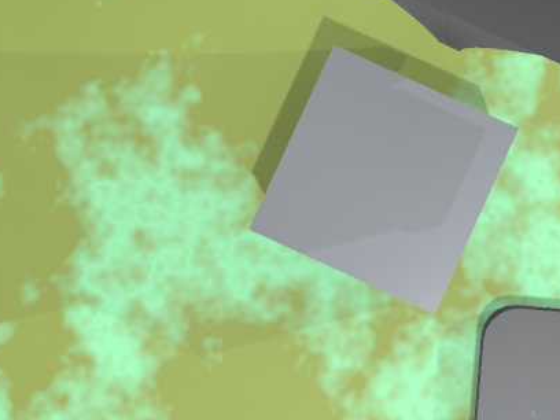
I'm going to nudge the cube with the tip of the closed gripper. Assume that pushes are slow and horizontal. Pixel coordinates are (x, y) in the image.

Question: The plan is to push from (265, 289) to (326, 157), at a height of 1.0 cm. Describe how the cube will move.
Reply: It slides, and turns clockwise by about 30° (seen from above).
